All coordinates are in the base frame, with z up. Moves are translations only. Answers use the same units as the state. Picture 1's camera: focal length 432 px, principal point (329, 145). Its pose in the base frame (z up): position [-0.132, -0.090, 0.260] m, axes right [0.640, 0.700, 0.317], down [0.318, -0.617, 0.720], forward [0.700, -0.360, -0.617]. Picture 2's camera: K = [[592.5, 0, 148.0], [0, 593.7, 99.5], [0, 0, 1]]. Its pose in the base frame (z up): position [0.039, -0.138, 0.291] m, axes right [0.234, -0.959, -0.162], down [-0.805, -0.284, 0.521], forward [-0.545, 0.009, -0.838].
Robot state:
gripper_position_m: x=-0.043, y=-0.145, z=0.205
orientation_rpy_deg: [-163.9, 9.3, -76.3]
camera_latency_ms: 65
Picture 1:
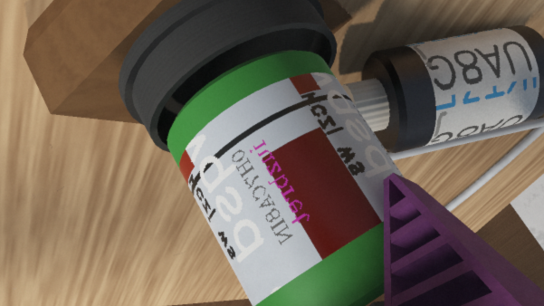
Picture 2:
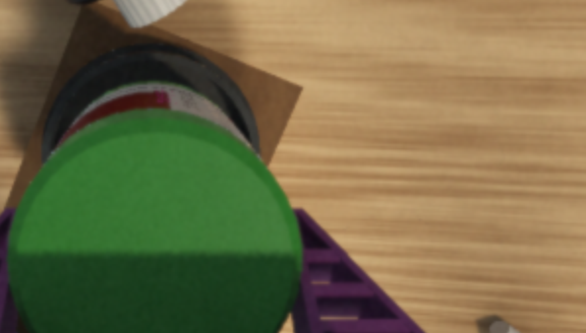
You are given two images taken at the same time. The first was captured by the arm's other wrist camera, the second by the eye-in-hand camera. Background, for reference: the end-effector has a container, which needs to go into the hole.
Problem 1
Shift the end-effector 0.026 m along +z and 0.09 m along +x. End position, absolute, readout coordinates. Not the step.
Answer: x=0.047, y=-0.145, z=0.231
